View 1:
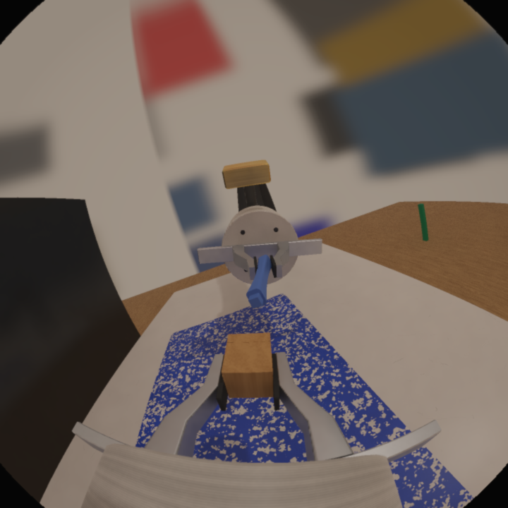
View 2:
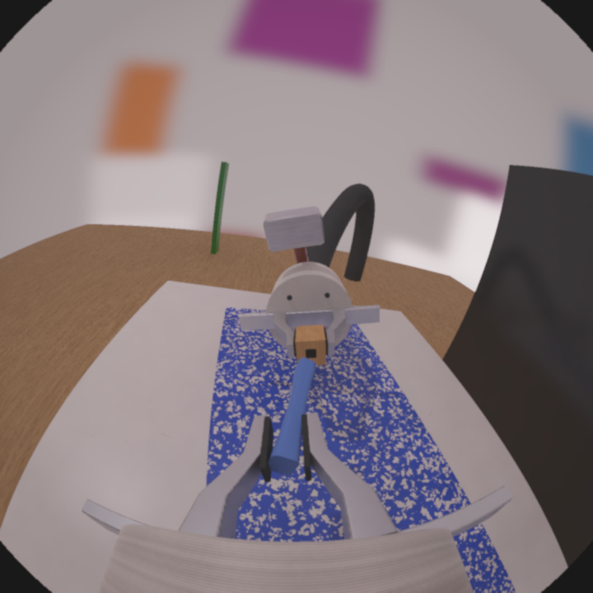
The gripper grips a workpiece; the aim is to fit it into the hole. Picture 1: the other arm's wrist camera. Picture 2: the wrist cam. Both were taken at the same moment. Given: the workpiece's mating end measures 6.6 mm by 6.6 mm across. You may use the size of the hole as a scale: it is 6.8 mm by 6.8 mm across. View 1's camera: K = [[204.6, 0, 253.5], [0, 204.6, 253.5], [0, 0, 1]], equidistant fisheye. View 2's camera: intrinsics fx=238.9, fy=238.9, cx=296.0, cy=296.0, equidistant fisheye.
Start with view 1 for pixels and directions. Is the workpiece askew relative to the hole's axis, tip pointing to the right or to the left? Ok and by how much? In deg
7° left

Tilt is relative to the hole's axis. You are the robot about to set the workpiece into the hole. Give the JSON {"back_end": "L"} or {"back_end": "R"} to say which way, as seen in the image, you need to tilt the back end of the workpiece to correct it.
{"back_end": "L"}

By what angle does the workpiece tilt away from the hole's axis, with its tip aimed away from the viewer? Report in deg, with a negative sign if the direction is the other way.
1

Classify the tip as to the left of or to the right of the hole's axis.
right

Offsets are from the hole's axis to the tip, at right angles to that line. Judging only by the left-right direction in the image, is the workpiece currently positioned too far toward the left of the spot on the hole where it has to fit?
No

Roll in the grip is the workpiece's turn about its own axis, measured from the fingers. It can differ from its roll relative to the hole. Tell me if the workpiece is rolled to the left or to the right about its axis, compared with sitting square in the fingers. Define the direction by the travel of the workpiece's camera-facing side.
left

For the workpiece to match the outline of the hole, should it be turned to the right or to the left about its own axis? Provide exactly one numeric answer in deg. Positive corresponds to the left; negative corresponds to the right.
-23

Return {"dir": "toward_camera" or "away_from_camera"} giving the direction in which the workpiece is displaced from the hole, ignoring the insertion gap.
{"dir": "toward_camera"}

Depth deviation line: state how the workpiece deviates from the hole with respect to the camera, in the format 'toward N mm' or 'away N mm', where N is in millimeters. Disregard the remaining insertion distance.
toward 11 mm
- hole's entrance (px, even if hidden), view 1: (250, 348)
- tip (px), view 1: (255, 303)
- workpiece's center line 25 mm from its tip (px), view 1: (260, 283)
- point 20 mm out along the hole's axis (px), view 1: (251, 324)
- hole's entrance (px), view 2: (311, 353)
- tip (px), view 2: (306, 363)
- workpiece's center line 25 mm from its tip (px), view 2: (299, 392)
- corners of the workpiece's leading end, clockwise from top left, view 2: (302, 356), (313, 360), (309, 369), (298, 365)
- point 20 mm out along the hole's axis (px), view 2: (311, 371)
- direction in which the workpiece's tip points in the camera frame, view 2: [0.16, -0.32, 0.94]
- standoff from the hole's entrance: 26 mm
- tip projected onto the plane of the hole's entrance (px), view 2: (306, 340)
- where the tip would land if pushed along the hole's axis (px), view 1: (254, 332)
